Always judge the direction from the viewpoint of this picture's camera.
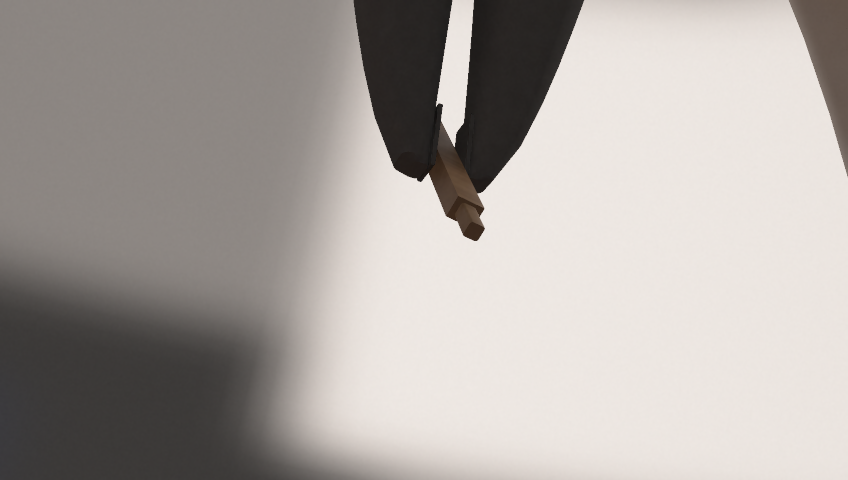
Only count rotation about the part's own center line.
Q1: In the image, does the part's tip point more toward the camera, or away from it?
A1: toward
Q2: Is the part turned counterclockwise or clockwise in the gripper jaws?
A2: clockwise
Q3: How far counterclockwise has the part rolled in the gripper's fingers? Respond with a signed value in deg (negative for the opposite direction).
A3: -9
